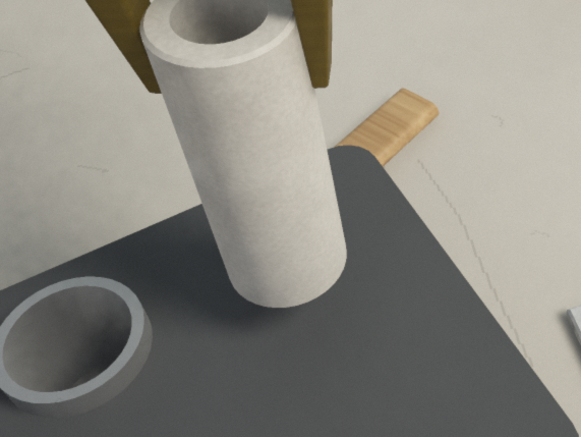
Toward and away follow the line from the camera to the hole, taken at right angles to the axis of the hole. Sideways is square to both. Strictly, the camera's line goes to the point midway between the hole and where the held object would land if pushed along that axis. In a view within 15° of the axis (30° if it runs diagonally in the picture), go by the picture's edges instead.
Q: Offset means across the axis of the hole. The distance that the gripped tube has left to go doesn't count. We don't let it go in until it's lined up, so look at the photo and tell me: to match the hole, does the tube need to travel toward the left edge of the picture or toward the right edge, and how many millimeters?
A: Toward the left edge, 38.3 mm
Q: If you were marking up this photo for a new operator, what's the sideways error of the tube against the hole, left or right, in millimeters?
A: Right, 38.3 mm
